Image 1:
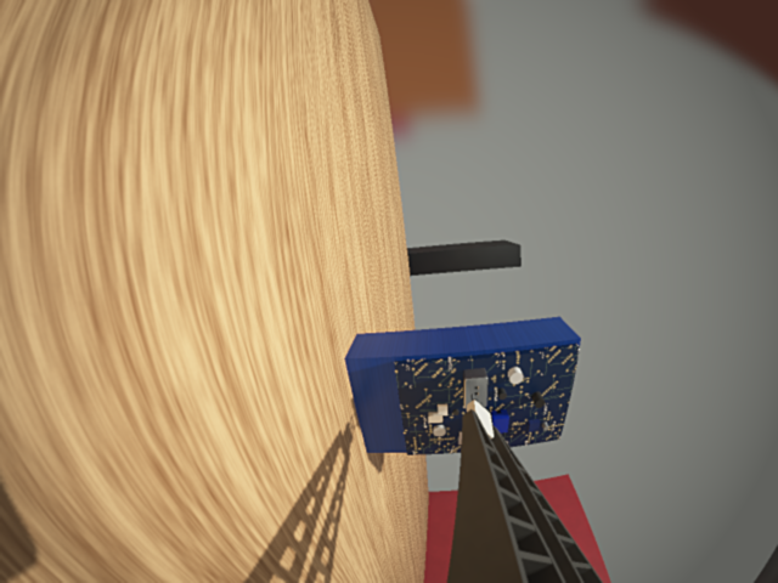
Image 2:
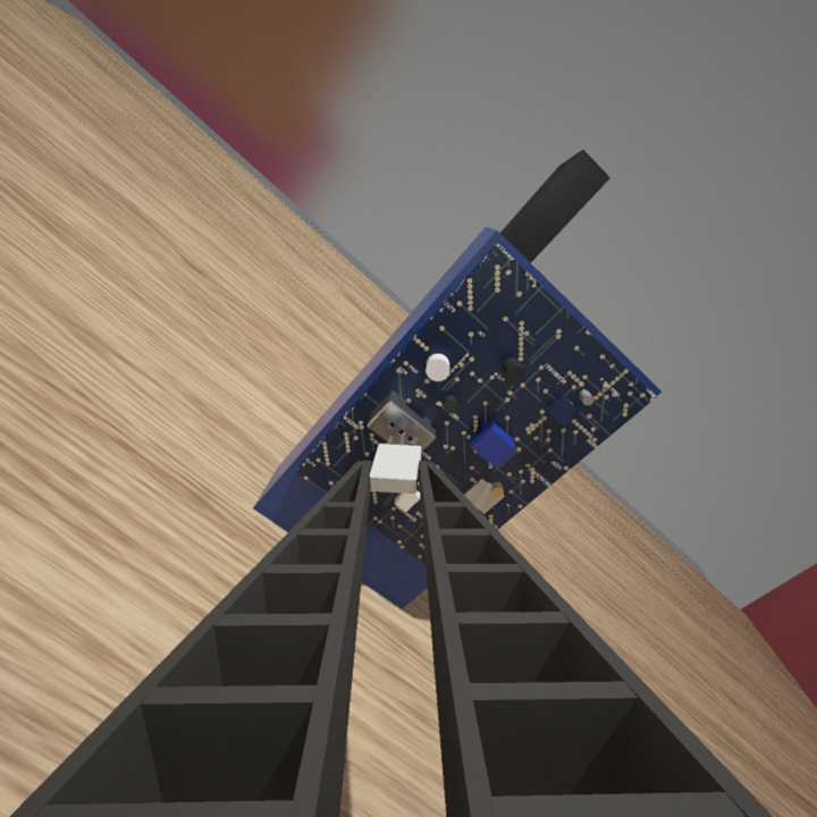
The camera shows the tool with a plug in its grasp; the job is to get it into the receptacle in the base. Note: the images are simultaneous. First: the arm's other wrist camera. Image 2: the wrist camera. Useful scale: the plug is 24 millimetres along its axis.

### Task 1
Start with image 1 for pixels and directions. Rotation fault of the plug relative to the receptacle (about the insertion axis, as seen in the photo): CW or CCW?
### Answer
CCW
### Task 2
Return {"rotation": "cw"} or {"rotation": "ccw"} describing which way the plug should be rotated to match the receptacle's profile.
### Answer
{"rotation": "cw"}
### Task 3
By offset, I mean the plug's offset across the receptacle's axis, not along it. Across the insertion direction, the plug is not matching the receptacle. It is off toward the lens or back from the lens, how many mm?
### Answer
Back from the lens, 0.8 mm.
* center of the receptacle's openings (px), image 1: (476, 394)
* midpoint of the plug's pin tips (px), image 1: (477, 399)
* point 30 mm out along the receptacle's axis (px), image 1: (484, 437)
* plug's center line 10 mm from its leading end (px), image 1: (478, 412)
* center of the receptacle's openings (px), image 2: (401, 432)
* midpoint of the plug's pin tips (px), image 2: (402, 438)
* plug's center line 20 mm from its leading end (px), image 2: (394, 476)
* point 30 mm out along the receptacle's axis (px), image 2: (393, 488)
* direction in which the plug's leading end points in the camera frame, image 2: [0.09, -0.42, 0.90]
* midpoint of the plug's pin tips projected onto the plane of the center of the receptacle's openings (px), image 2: (403, 433)
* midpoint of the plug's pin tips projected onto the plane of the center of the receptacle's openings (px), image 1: (476, 395)
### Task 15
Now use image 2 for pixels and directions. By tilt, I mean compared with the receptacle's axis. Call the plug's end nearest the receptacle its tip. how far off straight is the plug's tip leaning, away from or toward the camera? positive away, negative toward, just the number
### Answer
-1.9°
